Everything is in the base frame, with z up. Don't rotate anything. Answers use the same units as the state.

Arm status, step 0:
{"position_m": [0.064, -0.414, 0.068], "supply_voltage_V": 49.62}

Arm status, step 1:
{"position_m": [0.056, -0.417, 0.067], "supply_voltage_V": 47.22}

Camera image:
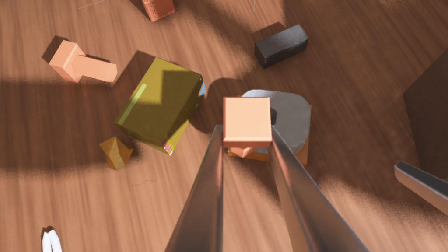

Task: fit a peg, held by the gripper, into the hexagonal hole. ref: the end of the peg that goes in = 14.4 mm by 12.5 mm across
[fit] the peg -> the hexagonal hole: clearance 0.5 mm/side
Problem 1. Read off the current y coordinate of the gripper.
-0.417 m

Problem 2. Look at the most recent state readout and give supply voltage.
47.22 V

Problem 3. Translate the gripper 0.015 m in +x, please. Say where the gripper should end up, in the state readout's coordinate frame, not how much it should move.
[0.071, -0.417, 0.067]
